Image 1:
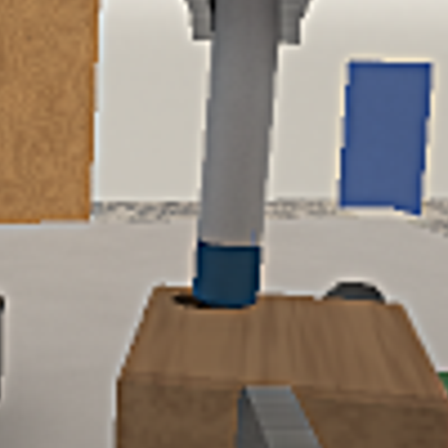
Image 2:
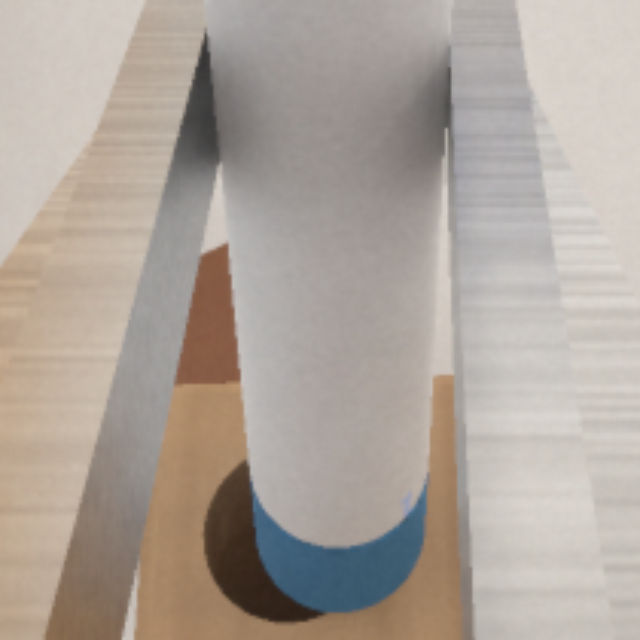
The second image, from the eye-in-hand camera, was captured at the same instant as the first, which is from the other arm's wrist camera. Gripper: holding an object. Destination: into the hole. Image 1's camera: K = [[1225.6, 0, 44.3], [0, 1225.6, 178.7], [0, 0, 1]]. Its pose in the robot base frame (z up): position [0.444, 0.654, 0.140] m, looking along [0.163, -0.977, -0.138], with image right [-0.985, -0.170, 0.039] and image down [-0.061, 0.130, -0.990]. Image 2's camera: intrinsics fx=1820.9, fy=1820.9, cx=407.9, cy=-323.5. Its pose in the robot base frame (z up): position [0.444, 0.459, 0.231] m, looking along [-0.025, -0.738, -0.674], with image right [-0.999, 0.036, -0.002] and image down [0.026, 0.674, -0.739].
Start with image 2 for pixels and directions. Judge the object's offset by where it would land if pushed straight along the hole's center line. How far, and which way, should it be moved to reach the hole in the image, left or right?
4.0 mm left

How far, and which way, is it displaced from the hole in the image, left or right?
4.0 mm right

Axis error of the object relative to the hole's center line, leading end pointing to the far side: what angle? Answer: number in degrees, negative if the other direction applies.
0.0

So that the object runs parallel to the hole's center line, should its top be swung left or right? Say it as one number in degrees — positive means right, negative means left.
-1.0
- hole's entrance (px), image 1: (205, 301)
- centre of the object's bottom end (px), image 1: (224, 301)
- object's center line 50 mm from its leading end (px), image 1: (243, 65)
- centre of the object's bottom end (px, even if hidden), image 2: (340, 528)
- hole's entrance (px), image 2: (291, 530)
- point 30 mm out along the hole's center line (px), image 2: (271, 350)
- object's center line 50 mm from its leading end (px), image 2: (333, 190)
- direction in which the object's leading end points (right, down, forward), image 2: [-0.02, 0.74, 0.67]
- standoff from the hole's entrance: 0.3 mm
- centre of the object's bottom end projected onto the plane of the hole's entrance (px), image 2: (340, 530)
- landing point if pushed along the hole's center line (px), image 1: (224, 302)

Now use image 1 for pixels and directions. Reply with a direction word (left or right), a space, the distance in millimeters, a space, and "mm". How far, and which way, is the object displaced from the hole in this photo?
right 4.0 mm

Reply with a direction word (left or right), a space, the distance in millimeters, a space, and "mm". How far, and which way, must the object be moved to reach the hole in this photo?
left 4.0 mm

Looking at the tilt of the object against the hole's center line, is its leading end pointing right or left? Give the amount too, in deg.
left, 1.0°
